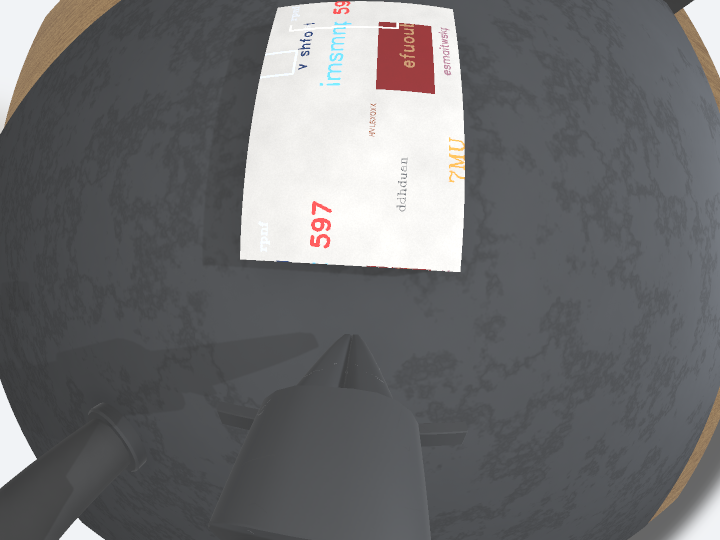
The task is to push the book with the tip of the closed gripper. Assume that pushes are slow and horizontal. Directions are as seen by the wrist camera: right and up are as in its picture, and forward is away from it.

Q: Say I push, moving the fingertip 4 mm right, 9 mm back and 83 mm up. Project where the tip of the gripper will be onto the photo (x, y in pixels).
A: (357, 196)

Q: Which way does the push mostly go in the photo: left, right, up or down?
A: up

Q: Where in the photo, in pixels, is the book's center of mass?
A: (357, 111)

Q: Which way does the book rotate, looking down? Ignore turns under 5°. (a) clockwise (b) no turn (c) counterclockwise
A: b
